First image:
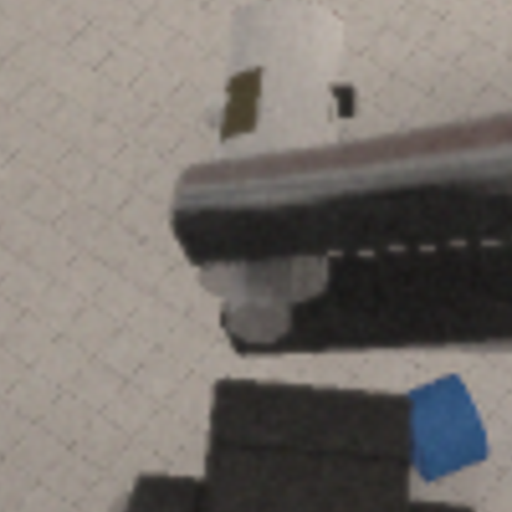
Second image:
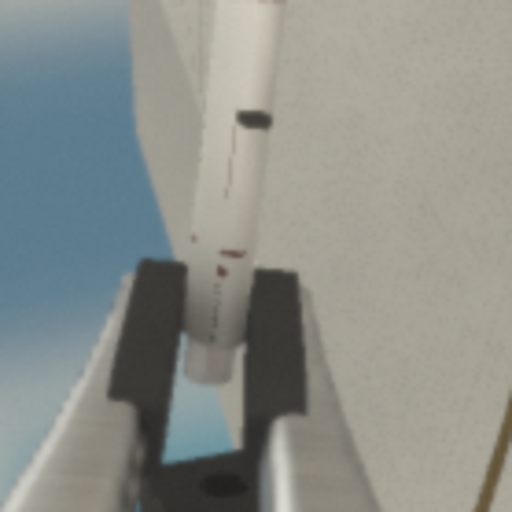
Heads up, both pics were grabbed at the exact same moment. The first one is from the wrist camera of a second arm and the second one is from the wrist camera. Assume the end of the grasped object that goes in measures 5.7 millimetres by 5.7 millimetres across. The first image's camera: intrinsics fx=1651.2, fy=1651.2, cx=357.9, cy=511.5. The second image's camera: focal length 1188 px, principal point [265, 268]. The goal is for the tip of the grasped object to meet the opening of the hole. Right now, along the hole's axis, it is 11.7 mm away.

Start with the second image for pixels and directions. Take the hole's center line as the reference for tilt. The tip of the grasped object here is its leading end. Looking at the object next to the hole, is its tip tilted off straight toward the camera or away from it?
Its tip is tilted off toward the camera.
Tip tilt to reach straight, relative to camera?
2.9° away from the camera.
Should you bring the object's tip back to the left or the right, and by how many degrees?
The right, 7.9°
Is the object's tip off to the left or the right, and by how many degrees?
The left, 7.9°
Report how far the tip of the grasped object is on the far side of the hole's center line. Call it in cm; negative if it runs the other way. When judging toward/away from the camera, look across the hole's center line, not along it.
0.5
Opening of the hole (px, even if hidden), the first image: [308, 435]
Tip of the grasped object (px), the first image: [257, 323]
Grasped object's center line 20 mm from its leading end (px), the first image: [271, 179]
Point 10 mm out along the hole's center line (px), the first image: [315, 343]
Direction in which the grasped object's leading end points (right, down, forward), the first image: [-0.04, 0.80, -0.60]
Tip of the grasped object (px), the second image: [207, 377]
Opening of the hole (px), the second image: [224, 485]
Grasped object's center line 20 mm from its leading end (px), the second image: [226, 216]
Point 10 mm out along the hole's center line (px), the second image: [222, 408]
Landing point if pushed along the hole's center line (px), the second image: [209, 465]
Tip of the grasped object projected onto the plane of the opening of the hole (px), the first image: [246, 429]
